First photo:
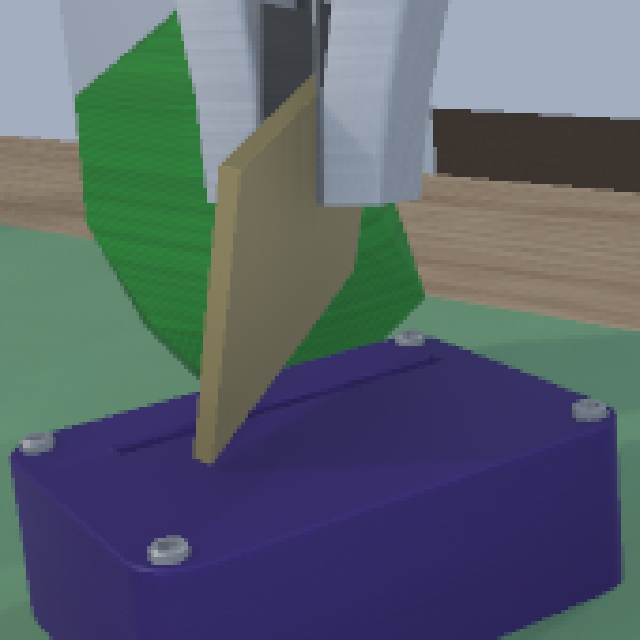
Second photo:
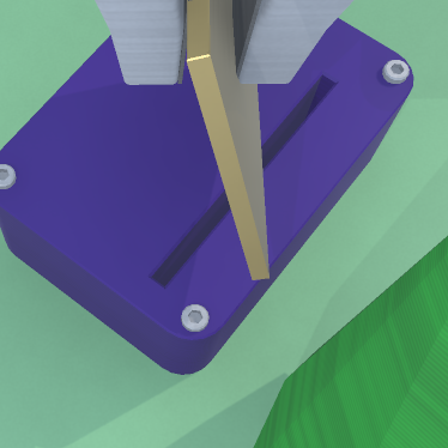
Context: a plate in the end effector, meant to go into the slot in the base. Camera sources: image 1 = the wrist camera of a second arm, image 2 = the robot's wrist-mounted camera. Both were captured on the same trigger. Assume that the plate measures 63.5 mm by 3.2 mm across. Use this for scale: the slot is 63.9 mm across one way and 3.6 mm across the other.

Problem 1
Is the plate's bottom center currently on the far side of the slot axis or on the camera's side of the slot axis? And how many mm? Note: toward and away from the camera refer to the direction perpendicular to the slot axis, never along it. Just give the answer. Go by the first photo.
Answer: 0.0 mm
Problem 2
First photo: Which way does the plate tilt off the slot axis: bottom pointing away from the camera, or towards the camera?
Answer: Away
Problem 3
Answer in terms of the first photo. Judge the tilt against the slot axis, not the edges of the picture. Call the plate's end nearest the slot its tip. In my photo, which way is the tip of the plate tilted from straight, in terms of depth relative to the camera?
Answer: Away from the camera
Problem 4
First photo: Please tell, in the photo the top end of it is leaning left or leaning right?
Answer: right
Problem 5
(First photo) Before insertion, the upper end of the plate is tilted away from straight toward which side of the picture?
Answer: Right
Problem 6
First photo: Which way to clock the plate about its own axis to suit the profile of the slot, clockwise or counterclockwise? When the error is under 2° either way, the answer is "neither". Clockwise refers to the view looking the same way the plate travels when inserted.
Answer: Clockwise
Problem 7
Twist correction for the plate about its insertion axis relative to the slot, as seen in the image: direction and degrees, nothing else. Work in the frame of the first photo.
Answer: clockwise 38°
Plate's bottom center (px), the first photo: (281, 355)
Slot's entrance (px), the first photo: (286, 401)
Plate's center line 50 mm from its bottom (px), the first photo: (313, 101)
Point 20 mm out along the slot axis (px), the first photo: (275, 292)
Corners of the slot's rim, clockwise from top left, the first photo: (113, 446), (429, 355), (440, 360), (122, 453)
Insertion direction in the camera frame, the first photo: [0.08, 0.97, 0.23]
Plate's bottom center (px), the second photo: (254, 154)
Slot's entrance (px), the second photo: (247, 174)
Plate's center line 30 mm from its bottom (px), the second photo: (226, 39)
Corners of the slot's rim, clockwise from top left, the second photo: (323, 73), (336, 81), (164, 285), (151, 275)
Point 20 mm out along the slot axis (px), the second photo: (262, 123)
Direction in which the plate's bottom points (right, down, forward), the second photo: [0.32, 0.50, 0.80]
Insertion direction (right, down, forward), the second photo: [0.03, 0.31, 0.95]
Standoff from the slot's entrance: 8.4 mm
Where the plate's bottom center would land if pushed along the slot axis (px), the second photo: (248, 174)
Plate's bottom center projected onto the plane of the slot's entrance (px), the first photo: (285, 401)
